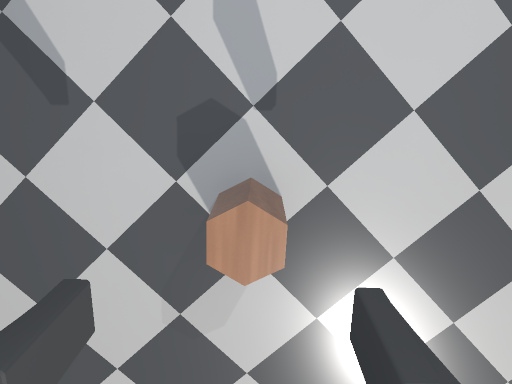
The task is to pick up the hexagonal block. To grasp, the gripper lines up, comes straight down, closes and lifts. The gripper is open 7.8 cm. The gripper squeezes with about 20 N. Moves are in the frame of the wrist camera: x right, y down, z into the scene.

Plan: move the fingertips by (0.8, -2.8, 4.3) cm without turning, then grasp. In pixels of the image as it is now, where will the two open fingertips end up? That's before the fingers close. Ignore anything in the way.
(159, 208) and (343, 213)

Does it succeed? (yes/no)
yes

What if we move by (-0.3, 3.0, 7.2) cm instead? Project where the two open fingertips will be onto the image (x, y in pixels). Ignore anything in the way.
(152, 318) and (306, 323)
